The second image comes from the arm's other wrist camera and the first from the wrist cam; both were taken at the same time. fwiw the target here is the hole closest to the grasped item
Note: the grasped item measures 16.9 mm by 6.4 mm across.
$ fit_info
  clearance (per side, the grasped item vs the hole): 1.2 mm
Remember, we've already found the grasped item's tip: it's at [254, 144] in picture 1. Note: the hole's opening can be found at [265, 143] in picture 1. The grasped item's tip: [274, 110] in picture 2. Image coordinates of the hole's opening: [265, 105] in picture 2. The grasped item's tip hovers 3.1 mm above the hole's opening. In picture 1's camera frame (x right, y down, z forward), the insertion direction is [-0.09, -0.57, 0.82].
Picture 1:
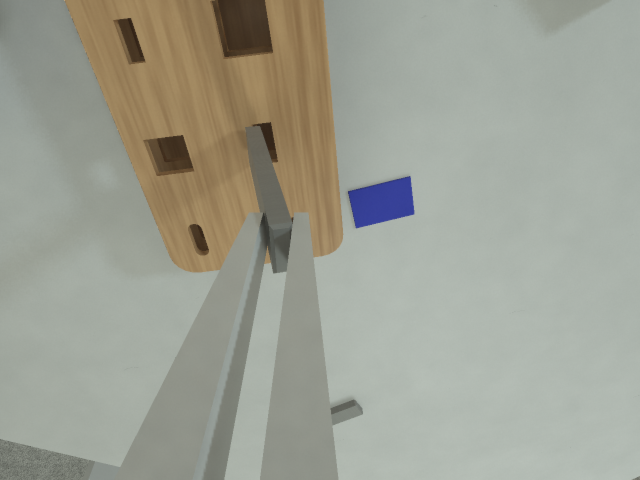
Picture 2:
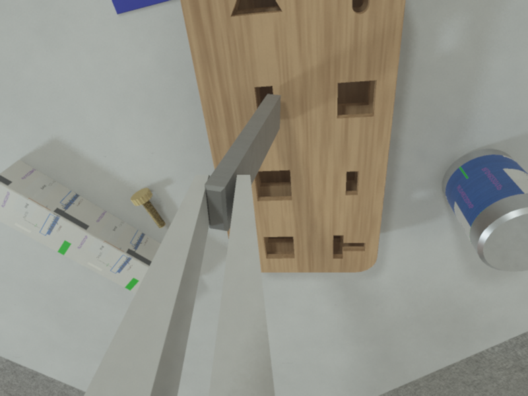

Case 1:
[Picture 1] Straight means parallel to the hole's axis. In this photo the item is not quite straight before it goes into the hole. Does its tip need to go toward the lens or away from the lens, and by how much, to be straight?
Toward the lens, 2.0°

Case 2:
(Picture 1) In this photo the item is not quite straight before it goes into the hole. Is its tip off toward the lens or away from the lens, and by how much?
Away from the lens, 2.0°

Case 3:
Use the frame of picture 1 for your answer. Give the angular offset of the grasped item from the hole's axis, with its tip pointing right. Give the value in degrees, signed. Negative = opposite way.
-8.4

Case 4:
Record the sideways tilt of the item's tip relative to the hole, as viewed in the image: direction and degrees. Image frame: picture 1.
Left, 8.4°

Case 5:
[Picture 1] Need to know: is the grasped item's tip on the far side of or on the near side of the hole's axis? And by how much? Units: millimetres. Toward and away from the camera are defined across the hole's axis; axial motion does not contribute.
Near side, 0.3 mm

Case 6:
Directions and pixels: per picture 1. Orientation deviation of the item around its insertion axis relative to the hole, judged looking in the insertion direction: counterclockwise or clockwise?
clockwise

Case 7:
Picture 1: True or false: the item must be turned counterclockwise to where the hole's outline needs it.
True

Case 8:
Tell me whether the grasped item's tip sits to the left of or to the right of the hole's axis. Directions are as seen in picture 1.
Left

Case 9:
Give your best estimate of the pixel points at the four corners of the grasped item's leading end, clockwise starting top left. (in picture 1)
[247, 128], [257, 127], [260, 159], [251, 160]

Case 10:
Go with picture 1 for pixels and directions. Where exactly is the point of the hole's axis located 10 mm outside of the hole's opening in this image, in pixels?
[264, 152]

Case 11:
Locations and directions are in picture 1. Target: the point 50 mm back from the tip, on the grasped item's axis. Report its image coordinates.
[268, 195]

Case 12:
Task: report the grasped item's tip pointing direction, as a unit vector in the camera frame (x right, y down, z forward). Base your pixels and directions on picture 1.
[-0.24, -0.55, 0.80]

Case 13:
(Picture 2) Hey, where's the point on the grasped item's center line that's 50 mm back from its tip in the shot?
[245, 159]

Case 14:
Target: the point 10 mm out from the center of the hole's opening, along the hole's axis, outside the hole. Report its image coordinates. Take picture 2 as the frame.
[263, 113]

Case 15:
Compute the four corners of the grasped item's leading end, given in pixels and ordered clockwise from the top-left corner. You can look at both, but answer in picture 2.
[270, 95], [279, 96], [278, 125], [269, 124]

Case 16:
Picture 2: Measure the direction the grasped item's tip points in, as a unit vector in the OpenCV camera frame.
[0.24, -0.56, 0.79]

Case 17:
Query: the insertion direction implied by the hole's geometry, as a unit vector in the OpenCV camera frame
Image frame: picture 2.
[0.09, -0.57, 0.82]

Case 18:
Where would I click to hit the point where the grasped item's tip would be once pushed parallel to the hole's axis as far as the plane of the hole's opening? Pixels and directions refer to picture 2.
[274, 108]

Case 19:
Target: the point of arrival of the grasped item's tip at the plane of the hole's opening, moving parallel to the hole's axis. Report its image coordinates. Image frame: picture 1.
[254, 141]
